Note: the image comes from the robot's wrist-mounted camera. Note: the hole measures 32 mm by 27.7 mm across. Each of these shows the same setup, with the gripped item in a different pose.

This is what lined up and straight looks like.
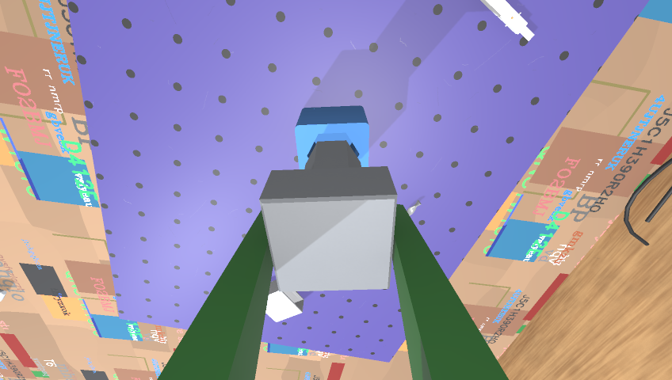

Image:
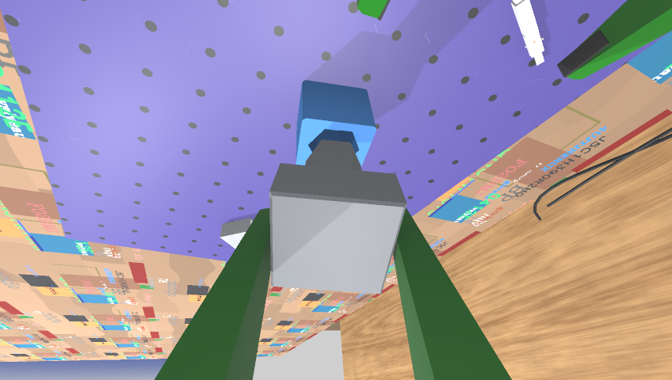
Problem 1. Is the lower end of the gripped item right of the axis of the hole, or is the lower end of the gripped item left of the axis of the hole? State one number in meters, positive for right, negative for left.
-0.001
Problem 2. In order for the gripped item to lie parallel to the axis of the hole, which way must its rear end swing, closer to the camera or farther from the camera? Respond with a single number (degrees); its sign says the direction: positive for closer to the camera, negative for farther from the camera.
-21.7
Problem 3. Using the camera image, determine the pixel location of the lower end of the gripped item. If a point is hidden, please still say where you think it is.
(333, 162)
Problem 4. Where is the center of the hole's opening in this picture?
(334, 147)
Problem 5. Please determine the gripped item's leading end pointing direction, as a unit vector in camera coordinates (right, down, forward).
[0.00, -0.52, 0.86]
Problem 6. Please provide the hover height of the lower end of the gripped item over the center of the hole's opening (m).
0.014 m

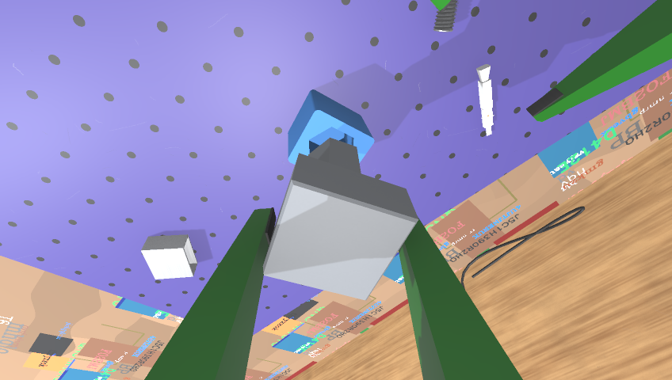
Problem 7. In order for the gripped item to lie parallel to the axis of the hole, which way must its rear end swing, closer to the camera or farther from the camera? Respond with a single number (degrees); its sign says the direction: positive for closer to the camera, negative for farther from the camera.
-7.4
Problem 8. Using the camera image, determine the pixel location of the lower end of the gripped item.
(334, 162)
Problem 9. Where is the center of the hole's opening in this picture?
(331, 150)
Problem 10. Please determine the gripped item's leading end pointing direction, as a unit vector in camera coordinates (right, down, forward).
[0.00, -0.52, 0.86]
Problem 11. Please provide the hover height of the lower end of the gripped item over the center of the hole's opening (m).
0.018 m

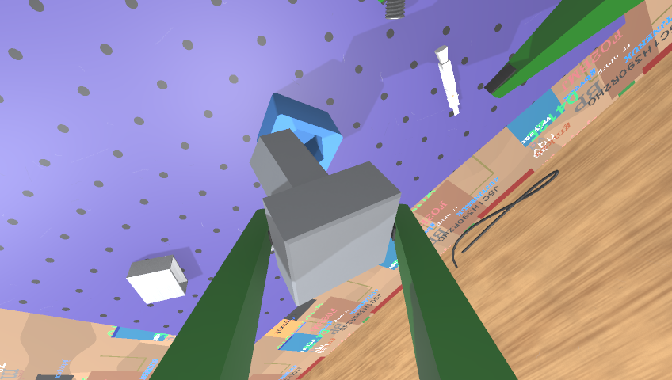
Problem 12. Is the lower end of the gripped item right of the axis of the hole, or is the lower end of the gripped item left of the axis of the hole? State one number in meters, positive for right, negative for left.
-0.013
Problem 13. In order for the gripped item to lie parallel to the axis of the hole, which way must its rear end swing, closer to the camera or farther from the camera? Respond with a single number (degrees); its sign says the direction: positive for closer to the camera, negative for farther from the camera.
8.4
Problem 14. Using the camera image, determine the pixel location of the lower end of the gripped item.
(277, 153)
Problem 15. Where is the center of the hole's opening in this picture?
(301, 152)
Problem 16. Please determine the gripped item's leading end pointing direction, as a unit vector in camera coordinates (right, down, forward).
[-0.49, -0.61, 0.62]
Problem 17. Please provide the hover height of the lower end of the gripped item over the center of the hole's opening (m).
0.020 m

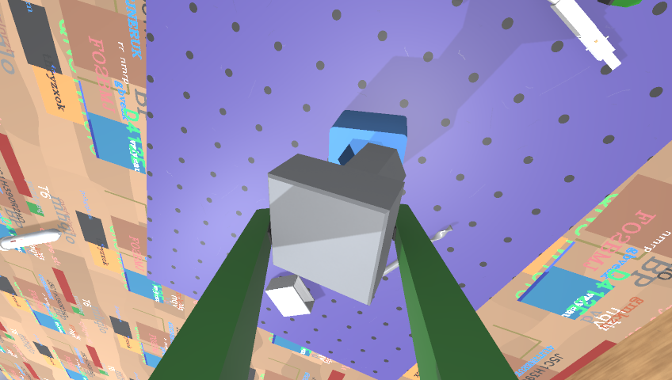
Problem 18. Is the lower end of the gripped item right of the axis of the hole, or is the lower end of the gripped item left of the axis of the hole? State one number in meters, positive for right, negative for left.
0.009
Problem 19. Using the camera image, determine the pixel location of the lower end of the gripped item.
(378, 168)
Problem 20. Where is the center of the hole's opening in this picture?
(364, 162)
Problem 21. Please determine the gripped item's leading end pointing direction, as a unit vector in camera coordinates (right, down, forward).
[0.42, -0.44, 0.79]
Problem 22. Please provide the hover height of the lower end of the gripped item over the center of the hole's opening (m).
0.004 m

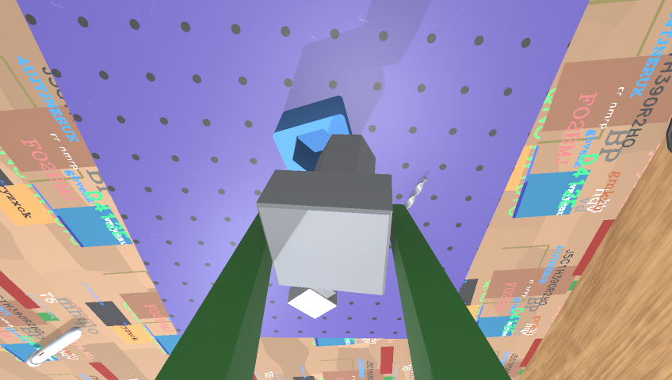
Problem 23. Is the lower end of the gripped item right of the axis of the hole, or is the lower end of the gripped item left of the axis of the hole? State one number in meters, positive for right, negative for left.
0.017
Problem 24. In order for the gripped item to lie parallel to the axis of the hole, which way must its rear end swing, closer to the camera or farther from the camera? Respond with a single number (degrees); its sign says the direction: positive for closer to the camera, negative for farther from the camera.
3.2
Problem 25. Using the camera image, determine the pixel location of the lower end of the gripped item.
(347, 156)
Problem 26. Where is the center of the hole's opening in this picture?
(317, 153)
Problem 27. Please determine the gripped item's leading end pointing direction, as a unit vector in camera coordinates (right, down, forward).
[0.14, -0.59, 0.79]
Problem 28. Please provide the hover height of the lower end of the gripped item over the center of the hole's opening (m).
0.011 m

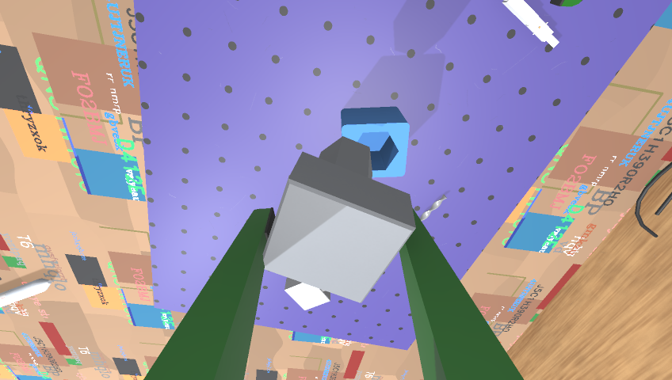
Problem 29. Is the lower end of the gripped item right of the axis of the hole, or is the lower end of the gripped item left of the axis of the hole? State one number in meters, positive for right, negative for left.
-0.018
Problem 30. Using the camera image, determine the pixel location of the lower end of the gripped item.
(347, 161)
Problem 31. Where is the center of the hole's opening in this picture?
(374, 152)
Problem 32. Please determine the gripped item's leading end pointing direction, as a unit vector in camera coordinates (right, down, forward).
[0.12, -0.53, 0.84]
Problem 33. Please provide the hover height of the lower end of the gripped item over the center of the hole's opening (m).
0.028 m

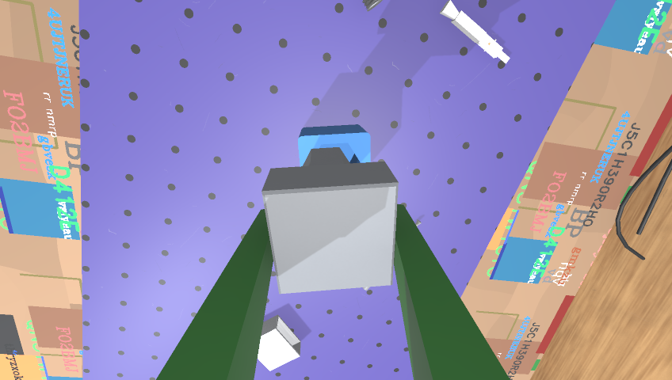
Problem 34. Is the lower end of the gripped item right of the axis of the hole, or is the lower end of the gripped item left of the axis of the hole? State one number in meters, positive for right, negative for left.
-0.006
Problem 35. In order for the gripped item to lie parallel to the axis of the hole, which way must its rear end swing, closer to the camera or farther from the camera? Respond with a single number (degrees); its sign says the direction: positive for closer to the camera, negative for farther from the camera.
5.1
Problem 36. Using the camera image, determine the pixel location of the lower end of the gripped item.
(326, 170)
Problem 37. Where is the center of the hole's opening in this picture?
(335, 166)
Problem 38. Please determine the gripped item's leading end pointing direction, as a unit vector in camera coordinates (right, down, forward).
[-0.07, -0.43, 0.90]
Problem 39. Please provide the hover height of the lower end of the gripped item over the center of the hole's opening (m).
0.009 m
